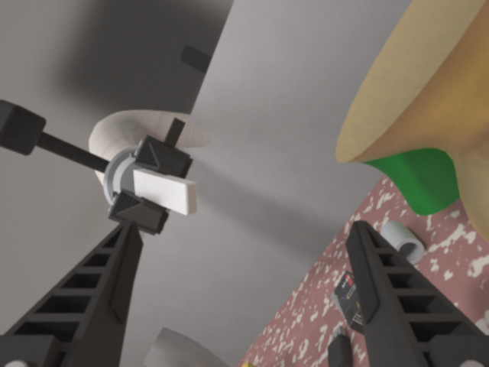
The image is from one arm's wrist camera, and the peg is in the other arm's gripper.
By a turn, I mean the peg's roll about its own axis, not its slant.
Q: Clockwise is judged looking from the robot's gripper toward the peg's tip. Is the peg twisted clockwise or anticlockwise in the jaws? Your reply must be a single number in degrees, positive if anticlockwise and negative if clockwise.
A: -29.8
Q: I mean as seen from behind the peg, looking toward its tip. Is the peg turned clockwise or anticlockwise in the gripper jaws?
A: Clockwise
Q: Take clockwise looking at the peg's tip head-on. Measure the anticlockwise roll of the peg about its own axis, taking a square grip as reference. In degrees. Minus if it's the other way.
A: 29.8
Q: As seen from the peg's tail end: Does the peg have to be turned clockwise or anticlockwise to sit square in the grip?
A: Anticlockwise
